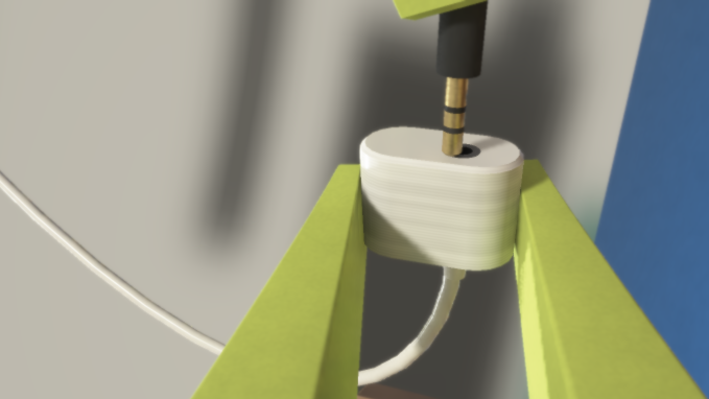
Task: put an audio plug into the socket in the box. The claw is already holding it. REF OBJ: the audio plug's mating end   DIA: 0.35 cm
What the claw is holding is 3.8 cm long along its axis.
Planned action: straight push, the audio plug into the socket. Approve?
No. Move the audio plug 1.8 mm right and 1.9 mm away from the camera. Then guide it straight in.
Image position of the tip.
(451, 153)
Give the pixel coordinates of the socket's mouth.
(461, 150)
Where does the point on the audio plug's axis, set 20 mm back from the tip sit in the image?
(461, 33)
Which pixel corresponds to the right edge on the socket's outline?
(472, 151)
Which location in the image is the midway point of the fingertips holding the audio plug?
(464, 0)
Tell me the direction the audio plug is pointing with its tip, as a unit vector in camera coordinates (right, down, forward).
[-0.05, 0.85, 0.52]
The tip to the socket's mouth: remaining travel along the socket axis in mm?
0.2 mm
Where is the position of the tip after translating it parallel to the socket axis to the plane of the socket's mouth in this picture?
(451, 154)
